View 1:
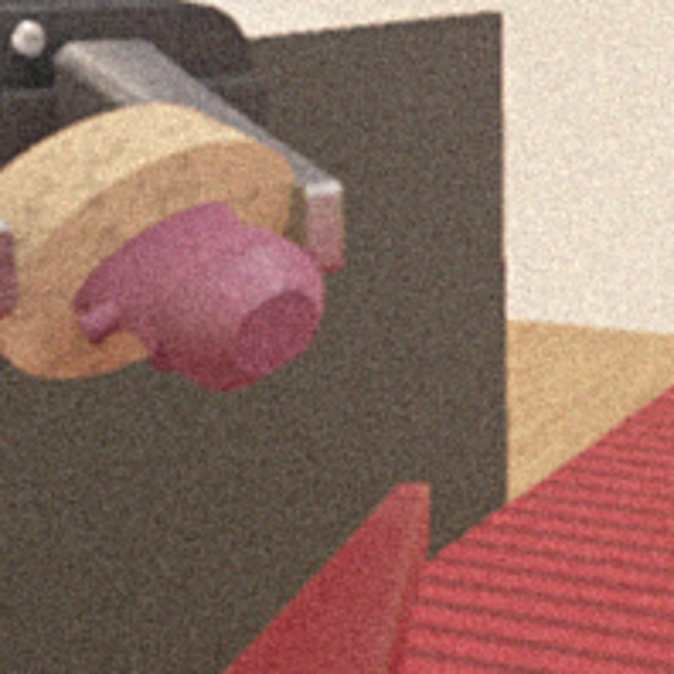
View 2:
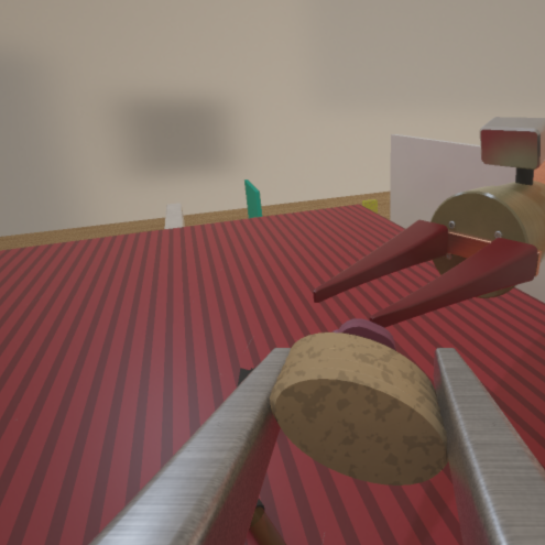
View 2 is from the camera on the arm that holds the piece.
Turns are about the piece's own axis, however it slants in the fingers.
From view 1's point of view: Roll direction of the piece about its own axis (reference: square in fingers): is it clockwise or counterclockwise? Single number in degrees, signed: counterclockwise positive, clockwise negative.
26
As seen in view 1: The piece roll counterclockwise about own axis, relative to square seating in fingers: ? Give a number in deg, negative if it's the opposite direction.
26
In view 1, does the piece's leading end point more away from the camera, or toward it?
Toward
